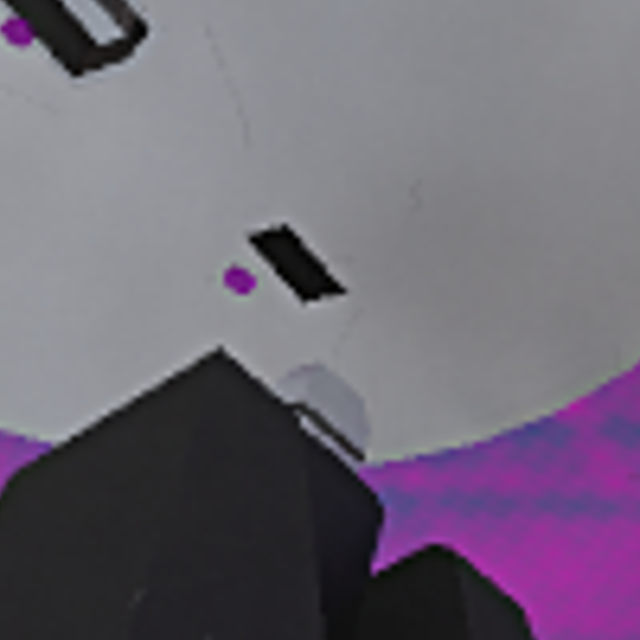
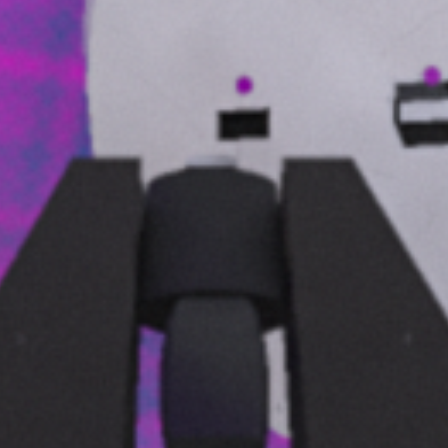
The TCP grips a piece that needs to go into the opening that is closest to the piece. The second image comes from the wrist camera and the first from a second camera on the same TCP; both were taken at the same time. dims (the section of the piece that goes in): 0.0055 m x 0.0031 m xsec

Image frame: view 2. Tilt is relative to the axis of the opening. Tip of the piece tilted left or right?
Right
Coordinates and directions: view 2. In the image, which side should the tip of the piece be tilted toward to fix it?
Left
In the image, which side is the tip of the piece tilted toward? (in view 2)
Right
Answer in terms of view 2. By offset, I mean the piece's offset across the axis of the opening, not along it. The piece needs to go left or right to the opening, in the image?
Right
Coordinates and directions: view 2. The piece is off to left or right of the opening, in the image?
Left
